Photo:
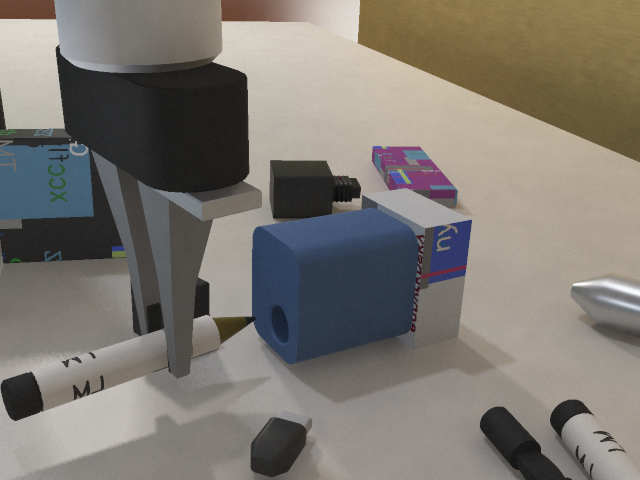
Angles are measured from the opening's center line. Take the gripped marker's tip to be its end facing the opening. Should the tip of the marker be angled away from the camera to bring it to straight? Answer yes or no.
no
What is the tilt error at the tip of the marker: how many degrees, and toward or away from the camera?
4° away from the camera
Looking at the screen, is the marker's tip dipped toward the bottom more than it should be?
No
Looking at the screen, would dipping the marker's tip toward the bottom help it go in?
Yes
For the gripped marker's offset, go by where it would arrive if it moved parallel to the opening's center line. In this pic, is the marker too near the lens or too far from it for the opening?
Too near
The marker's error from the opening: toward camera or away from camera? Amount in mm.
Toward camera, 3.2 mm.
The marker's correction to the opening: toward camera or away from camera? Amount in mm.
Away from camera, 3.2 mm.
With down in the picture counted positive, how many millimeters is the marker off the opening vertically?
-5.0 mm
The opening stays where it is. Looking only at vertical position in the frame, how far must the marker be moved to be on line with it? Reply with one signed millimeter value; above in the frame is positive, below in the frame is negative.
-5.0 mm
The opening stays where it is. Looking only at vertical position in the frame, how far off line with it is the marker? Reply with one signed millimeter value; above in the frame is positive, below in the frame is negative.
+5.0 mm
